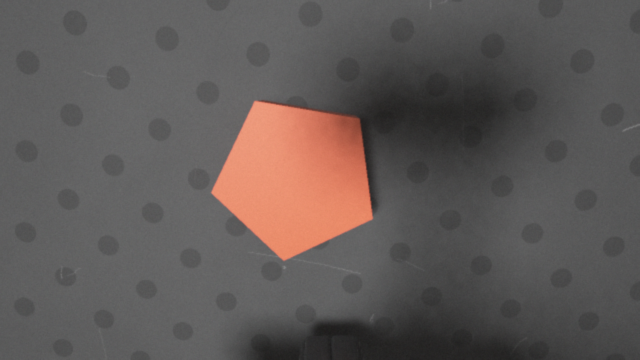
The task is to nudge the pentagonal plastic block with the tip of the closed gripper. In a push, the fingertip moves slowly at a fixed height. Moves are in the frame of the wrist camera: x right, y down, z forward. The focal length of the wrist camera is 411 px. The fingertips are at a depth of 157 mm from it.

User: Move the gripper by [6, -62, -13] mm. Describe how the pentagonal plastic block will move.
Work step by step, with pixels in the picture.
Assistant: The push goes from [331, 357] to [350, 196].
In the picture, it goes mostly up.
The center of mass is at [298, 175].
The push's line passes right of the center of mass.
Pushing up, right of the center of mass, turns it counterclockwise.
Answer: It slides, and turns counterclockwise by about 25° (seen from above).
